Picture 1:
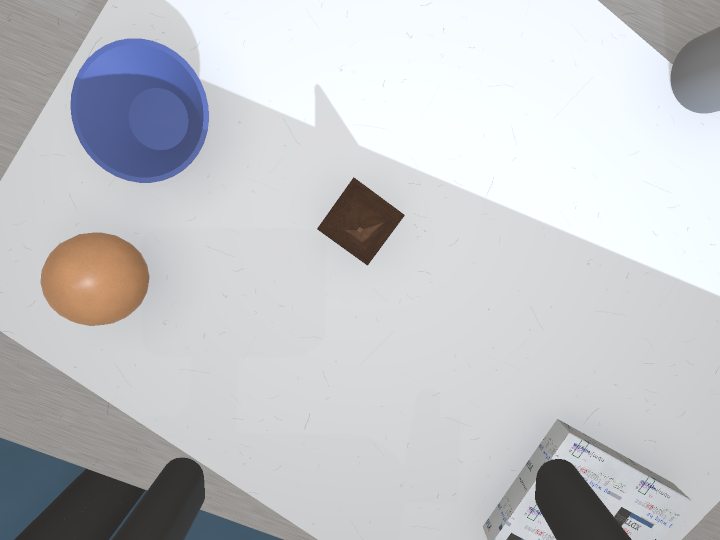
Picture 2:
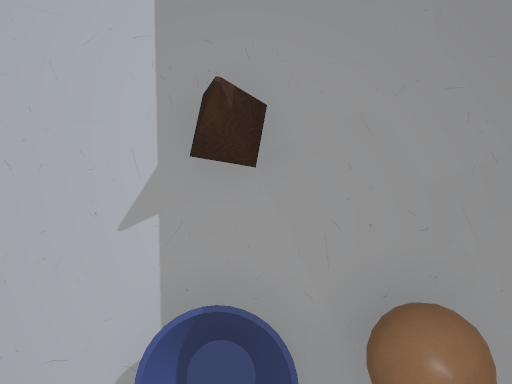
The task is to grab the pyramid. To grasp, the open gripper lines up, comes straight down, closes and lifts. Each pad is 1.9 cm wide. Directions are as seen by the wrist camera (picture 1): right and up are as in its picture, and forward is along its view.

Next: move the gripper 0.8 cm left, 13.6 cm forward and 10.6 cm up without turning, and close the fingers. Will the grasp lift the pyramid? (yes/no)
no
